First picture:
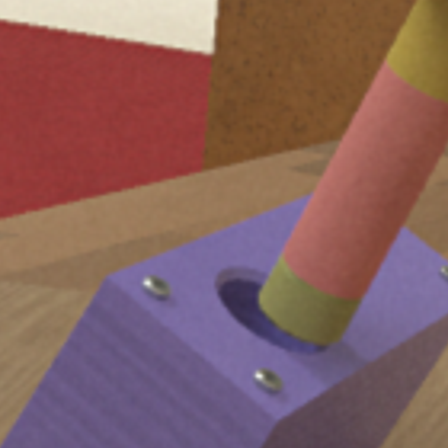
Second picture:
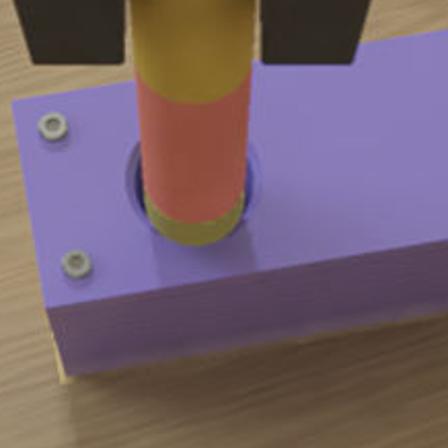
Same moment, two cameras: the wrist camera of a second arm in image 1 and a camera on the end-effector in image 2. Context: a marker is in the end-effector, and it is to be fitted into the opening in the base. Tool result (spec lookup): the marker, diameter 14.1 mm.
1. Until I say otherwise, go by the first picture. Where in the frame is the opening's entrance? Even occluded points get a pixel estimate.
[273, 309]
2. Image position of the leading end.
[298, 320]
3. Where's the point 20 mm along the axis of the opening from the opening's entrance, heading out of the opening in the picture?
[341, 204]
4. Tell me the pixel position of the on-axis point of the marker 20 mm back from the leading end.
[359, 208]
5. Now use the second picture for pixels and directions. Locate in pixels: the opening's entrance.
[194, 178]
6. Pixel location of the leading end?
[194, 203]
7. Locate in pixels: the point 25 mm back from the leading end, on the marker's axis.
[193, 121]
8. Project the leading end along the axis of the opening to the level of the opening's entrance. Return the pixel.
[194, 207]
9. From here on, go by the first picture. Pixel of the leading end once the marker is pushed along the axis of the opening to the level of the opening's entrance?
[293, 328]
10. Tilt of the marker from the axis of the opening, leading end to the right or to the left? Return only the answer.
Right
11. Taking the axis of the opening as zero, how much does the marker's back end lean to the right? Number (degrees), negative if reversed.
-4
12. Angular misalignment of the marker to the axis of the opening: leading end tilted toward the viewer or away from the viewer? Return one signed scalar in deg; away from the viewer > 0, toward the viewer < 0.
-1
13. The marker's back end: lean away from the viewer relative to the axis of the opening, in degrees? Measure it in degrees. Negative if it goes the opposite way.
+1
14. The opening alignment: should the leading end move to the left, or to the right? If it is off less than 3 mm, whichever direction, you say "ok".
Left
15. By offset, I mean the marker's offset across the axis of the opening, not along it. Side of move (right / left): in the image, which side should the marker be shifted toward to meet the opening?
Left
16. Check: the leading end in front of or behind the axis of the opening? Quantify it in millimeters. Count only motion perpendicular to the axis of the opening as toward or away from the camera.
2 mm in front
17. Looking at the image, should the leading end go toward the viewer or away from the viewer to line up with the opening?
Away
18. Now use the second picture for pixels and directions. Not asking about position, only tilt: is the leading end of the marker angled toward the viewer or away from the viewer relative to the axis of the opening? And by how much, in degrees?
4° toward
